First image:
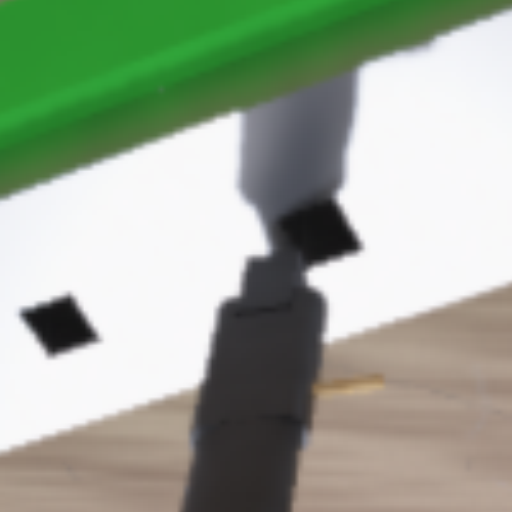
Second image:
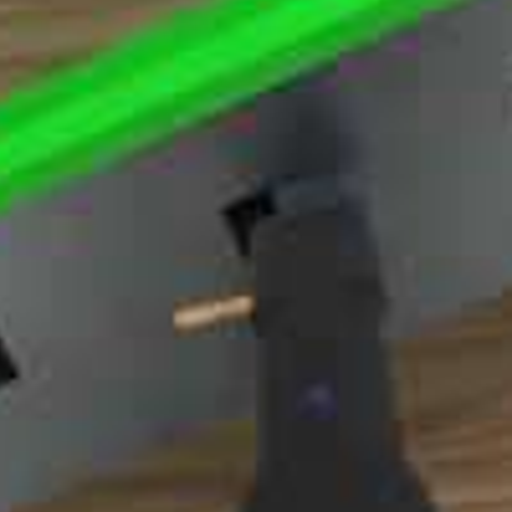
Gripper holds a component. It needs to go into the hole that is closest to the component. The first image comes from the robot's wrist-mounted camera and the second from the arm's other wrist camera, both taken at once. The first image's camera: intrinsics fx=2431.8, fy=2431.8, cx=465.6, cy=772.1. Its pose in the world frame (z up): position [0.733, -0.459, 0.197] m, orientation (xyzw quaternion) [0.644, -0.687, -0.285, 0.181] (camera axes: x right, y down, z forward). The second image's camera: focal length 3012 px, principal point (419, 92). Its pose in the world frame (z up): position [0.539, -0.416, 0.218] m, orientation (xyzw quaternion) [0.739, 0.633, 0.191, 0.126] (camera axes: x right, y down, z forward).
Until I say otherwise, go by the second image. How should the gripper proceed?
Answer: Roll the component 12.2 degrees counterclockwise, as seen from its rear end. Shift the component 3.4 mm left and 2.1 mm away from the camera. Then guide it straight in.
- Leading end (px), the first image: (279, 273)
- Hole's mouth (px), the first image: (322, 234)
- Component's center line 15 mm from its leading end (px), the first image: (258, 388)
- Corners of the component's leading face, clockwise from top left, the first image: (245, 254), (299, 246), (314, 293), (260, 300)
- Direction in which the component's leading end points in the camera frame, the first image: [0.06, -0.73, 0.68]
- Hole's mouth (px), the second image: (268, 225)
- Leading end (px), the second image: (312, 208)
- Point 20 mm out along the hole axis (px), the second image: (271, 324)
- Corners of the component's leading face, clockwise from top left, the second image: (274, 186), (335, 172), (349, 229), (289, 243)
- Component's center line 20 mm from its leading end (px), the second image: (319, 307)
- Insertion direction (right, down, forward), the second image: [-0.06, -0.30, 0.95]
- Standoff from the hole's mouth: 2.6 mm
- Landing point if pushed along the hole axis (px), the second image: (311, 196)
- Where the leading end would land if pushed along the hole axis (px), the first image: (283, 255)
